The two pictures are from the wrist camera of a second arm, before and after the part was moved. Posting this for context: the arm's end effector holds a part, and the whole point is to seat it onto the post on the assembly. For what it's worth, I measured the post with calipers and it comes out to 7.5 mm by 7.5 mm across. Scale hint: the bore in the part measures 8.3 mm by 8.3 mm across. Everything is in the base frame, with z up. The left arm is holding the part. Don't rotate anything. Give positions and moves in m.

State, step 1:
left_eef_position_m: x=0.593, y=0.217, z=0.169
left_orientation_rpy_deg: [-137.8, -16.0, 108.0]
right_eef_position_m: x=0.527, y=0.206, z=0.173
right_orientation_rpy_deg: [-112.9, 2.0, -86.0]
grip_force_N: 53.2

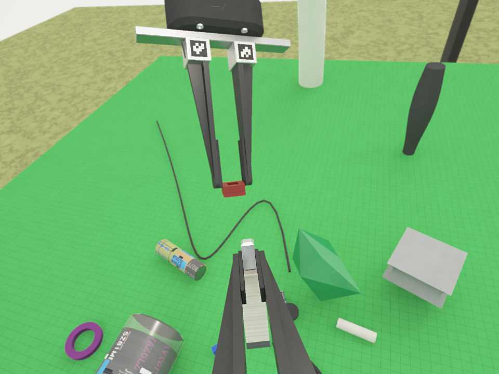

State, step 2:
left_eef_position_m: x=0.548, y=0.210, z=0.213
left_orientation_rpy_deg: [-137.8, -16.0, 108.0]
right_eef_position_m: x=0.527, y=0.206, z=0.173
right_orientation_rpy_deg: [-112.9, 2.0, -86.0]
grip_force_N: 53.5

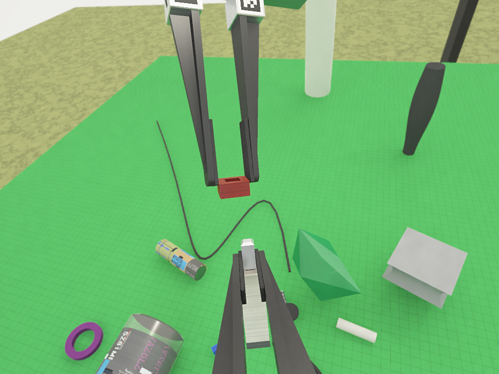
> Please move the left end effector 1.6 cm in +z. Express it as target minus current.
x=0.000, y=0.000, z=0.016
